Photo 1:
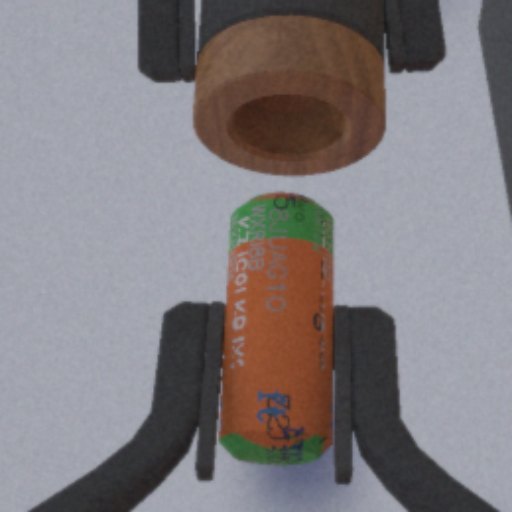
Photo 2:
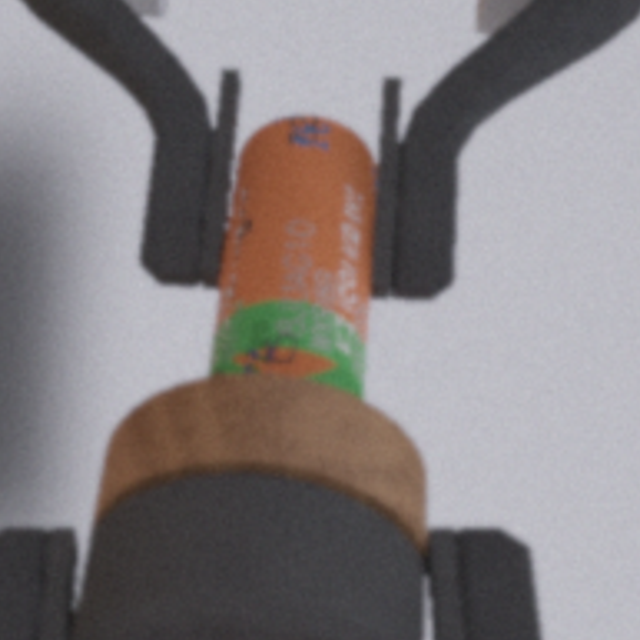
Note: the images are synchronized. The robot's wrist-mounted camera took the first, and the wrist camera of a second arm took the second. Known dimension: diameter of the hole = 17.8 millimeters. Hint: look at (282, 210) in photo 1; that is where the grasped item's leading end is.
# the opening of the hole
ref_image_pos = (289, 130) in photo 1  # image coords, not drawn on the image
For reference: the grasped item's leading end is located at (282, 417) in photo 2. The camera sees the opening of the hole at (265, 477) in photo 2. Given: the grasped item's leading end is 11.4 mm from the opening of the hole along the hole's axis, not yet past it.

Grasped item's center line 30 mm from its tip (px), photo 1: (276, 397)
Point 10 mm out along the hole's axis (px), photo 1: (287, 186)
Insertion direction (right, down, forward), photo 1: [0.02, -0.93, 0.38]
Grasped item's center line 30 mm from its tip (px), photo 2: (302, 209)
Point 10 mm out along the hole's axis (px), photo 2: (274, 394)
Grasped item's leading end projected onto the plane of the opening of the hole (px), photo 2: (273, 510)
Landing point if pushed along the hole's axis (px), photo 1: (284, 146)
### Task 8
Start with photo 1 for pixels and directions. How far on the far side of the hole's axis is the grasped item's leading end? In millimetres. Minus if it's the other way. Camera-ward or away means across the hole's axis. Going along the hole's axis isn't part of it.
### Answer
5.1
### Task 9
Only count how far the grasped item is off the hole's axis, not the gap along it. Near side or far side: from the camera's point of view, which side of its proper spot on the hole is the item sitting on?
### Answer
Far side
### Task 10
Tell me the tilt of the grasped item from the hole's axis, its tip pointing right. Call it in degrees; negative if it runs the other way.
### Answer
0
